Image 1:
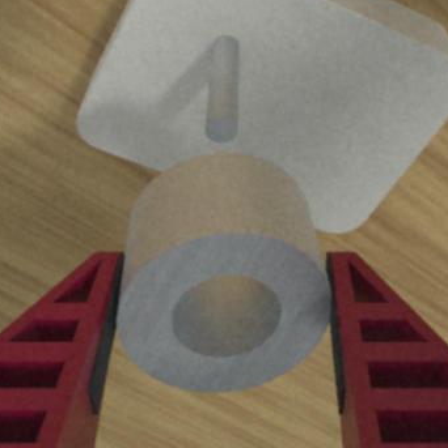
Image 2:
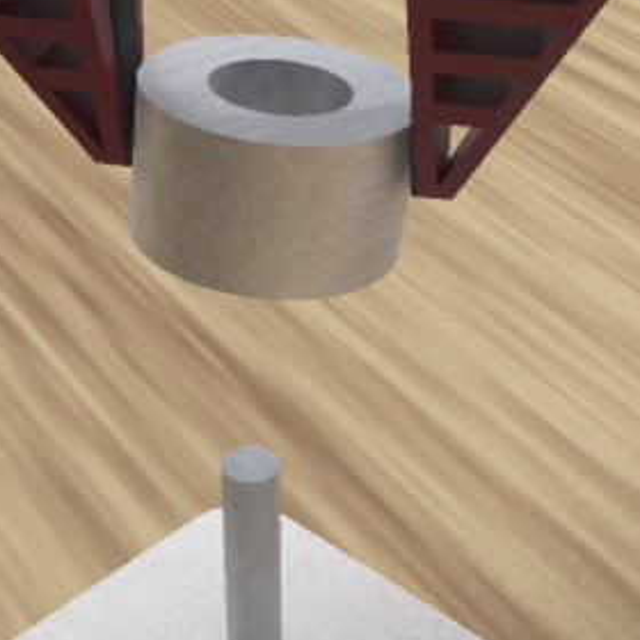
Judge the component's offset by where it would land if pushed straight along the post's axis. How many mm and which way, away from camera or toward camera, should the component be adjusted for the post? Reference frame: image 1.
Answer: 5 mm away from the camera.
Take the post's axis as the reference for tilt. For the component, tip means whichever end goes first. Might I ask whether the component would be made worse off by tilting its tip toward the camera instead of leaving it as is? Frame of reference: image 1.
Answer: No
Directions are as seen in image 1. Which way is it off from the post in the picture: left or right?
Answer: Right
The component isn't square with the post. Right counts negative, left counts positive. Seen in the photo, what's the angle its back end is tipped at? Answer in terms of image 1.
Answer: -5°
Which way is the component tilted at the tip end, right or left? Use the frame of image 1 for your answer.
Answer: Left
